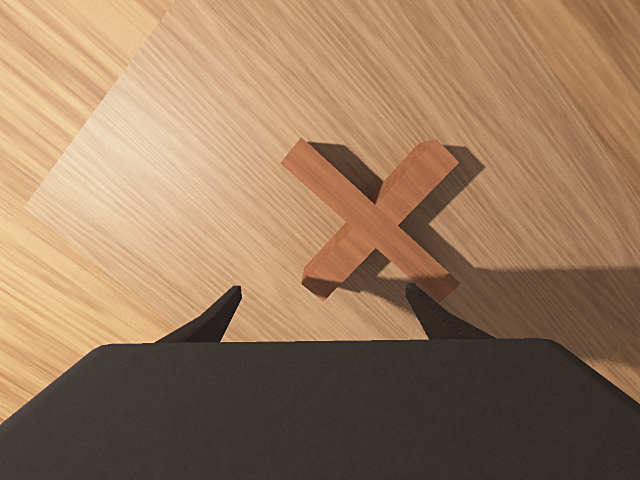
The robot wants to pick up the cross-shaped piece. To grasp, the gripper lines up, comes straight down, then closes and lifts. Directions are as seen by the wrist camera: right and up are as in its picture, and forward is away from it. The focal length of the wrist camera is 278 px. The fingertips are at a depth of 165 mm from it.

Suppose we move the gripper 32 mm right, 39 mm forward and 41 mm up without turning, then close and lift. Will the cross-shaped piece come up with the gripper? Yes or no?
Yes
